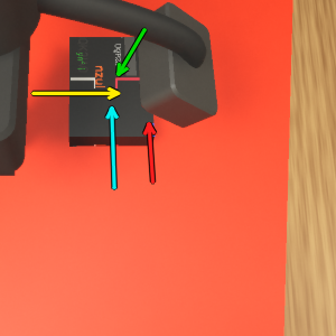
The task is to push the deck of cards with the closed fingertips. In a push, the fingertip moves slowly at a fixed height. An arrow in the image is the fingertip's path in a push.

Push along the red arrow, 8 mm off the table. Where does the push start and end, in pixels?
From (152, 181) to (149, 124)

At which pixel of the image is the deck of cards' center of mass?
(109, 90)

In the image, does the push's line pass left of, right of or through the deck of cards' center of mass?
Right of it

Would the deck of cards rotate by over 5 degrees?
Yes
